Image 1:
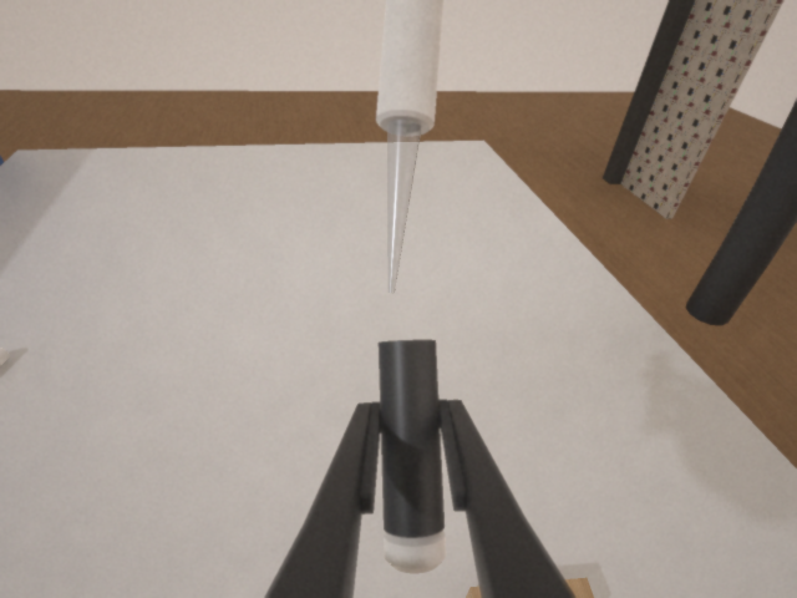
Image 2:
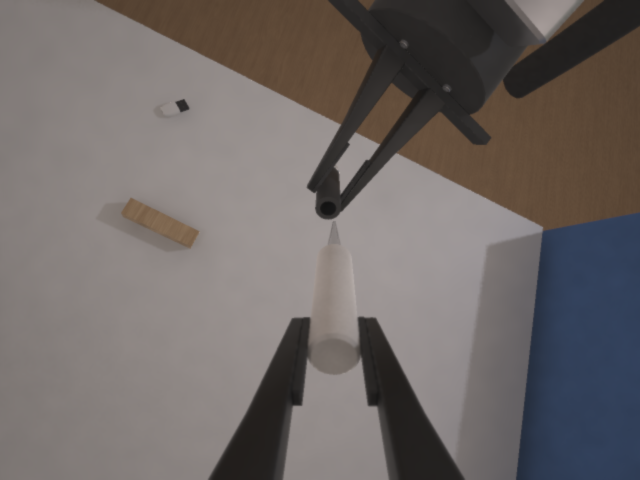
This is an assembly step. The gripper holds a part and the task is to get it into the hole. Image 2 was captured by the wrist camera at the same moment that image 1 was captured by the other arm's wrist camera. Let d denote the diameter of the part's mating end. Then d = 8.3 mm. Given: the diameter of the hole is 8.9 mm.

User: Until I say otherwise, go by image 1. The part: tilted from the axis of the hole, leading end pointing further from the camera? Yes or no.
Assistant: Yes

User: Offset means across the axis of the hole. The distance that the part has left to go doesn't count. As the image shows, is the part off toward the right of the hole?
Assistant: No

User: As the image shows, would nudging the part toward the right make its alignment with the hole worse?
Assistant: No

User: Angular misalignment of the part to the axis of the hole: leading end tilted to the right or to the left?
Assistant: Left

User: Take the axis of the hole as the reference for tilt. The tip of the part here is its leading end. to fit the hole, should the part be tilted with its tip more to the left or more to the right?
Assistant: right
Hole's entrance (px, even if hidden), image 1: (407, 341)
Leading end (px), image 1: (391, 292)
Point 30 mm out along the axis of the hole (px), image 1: (402, 222)
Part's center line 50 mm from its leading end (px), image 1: (407, 91)
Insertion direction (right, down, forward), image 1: [0.04, 0.99, -0.15]
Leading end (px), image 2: (334, 222)
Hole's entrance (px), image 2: (328, 208)
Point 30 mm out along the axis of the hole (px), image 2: (327, 239)
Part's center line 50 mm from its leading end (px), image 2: (334, 269)
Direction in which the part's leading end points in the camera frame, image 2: [0.04, -0.41, 0.91]
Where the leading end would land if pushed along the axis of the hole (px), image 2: (334, 210)
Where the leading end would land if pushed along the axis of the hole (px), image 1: (392, 341)

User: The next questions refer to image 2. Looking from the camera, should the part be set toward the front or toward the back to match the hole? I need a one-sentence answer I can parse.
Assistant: It should be set toward the front.

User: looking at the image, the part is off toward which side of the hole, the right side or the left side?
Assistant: the right side
